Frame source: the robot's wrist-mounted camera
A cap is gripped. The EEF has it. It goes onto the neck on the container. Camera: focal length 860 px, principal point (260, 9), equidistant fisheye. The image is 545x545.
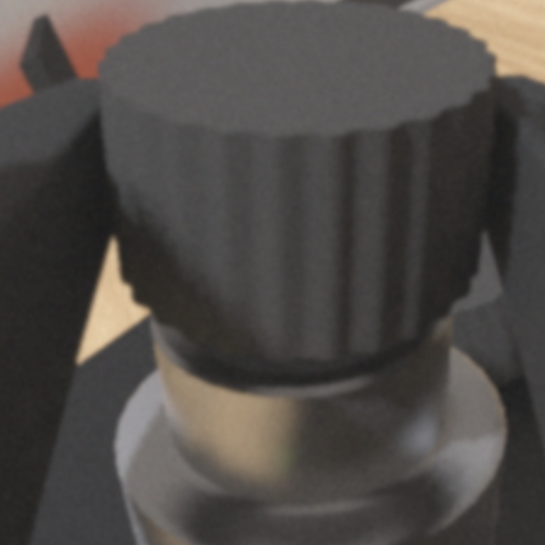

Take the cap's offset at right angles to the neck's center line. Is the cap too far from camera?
No
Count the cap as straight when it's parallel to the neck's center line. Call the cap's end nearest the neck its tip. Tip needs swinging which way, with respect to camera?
Toward the camera.
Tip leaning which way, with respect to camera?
Away from the camera.
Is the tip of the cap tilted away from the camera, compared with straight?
Yes
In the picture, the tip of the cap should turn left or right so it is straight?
right
